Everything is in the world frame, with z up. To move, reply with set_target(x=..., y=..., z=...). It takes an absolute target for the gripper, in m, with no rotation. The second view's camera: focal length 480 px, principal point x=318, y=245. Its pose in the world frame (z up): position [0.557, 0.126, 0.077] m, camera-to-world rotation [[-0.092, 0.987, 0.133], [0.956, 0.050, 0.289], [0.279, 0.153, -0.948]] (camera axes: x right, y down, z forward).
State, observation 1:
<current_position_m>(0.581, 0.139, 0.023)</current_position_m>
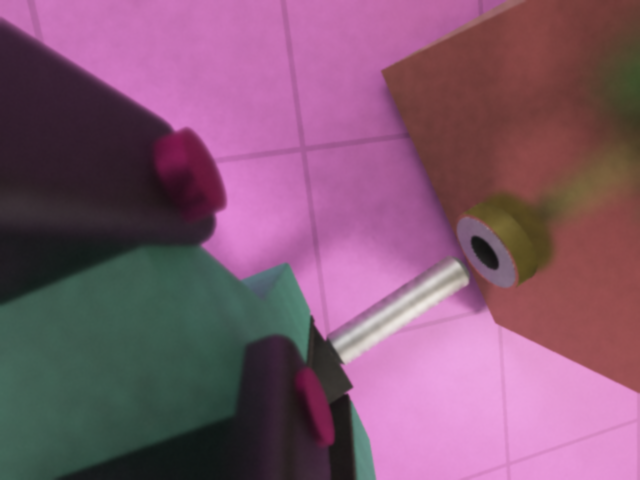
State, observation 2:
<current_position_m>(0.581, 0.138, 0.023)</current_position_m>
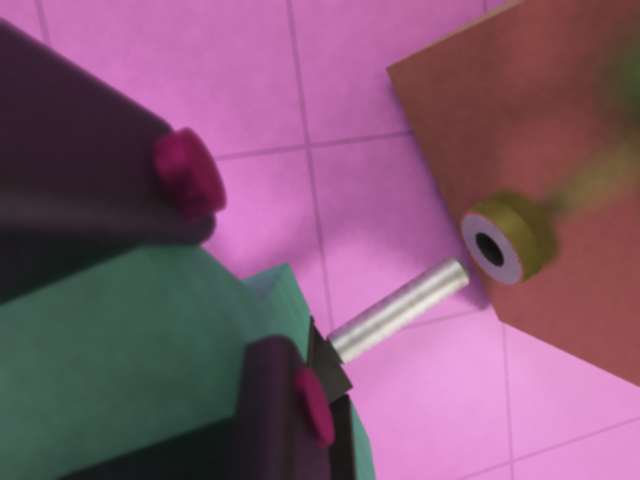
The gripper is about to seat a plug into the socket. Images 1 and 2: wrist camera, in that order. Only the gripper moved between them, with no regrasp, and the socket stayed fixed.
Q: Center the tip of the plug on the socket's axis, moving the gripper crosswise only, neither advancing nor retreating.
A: set_target(x=0.581, y=0.138, z=0.023)
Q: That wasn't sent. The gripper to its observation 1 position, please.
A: set_target(x=0.581, y=0.139, z=0.023)
